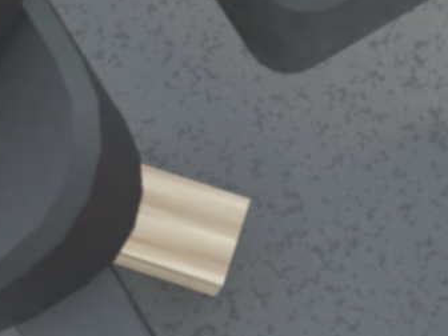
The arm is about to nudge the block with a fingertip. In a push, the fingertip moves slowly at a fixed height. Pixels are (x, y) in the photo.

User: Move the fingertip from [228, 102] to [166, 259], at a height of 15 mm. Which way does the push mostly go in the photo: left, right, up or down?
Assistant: down

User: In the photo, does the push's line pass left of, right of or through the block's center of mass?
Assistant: Right of it

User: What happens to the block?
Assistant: It slides, and turns clockwise by about 40° (seen from above).
